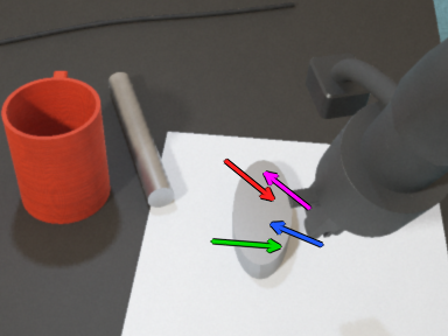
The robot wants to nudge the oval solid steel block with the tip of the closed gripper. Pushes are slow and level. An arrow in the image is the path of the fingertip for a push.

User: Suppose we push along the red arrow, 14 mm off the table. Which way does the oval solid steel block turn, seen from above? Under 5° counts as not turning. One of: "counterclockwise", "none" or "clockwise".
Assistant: clockwise

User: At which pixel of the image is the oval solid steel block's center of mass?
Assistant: (261, 216)

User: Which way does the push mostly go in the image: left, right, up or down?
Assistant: right
